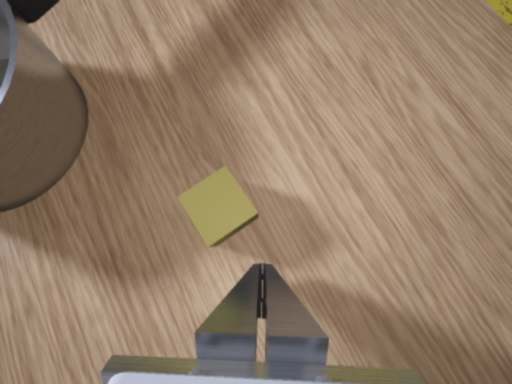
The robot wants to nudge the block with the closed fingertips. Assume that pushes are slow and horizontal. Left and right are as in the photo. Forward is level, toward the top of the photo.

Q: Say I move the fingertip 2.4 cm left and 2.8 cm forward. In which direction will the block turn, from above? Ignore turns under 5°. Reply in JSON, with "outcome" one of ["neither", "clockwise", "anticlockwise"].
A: {"outcome": "clockwise"}

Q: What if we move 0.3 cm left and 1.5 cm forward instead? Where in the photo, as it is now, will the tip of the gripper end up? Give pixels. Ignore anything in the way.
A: [257, 242]

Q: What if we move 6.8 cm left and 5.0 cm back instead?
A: [130, 373]

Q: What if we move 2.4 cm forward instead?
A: [262, 226]

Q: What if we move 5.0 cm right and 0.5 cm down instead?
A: [350, 269]
